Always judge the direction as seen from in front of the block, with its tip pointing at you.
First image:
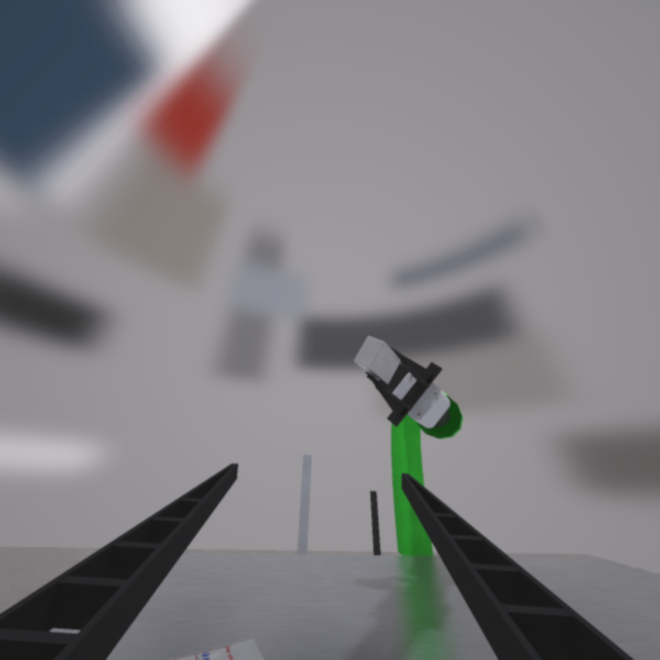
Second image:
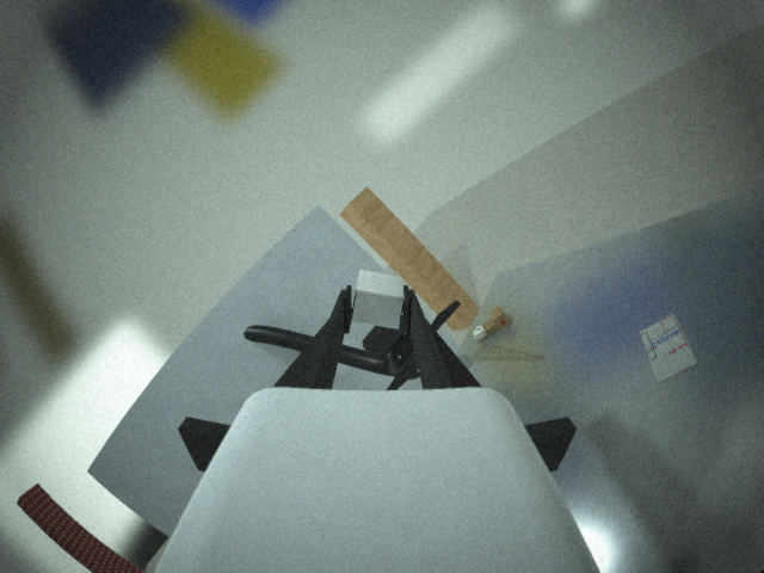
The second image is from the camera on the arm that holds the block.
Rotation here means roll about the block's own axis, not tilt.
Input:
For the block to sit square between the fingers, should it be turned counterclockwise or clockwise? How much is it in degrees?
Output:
Clockwise, 10 deg

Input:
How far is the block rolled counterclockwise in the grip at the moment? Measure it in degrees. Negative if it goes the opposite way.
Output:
10
